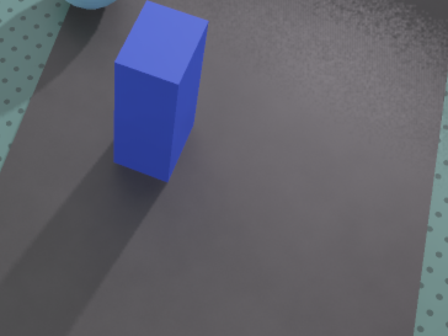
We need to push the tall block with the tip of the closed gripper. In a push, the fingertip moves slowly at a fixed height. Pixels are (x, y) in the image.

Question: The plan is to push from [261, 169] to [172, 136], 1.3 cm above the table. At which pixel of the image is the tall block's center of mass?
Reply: [157, 96]

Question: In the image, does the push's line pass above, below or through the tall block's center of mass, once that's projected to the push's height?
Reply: Through it

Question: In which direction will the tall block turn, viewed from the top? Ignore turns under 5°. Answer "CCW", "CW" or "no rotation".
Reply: no rotation
